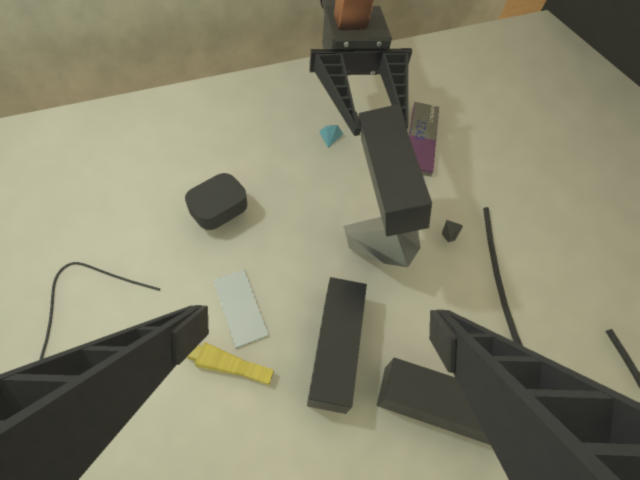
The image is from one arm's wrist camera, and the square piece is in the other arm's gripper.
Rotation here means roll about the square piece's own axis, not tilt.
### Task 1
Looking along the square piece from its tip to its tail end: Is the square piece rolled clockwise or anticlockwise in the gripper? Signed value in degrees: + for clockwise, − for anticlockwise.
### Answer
-14

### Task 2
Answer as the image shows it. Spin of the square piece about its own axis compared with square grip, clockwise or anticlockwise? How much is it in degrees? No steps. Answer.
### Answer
14° anticlockwise

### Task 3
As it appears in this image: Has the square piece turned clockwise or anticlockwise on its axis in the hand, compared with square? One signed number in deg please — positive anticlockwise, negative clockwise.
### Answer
14

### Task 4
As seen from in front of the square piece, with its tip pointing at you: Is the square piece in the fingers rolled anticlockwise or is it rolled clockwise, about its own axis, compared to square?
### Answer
anticlockwise
